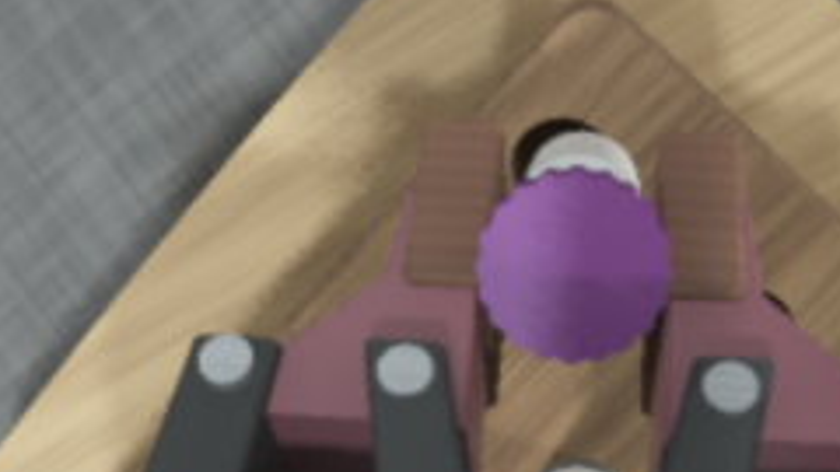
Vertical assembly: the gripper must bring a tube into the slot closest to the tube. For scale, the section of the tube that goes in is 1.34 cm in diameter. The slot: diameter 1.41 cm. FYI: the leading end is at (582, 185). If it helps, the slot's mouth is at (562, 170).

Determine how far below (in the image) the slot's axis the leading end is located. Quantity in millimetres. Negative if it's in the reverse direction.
-0.3
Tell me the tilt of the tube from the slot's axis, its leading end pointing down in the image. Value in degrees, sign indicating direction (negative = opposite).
3
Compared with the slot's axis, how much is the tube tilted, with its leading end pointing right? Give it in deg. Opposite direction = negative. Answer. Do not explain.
0
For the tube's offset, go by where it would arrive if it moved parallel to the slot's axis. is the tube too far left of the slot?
no
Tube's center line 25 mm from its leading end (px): (579, 218)
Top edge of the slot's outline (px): (562, 117)
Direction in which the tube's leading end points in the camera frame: [0.01, -0.22, 0.98]
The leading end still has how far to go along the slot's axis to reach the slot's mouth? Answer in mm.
Unclear from nearly end-on: about 2 to 22 mm. A look from the side would settle it.
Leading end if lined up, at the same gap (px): (559, 188)
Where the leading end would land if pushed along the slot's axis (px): (583, 168)
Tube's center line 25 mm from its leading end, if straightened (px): (578, 232)
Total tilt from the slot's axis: 3°
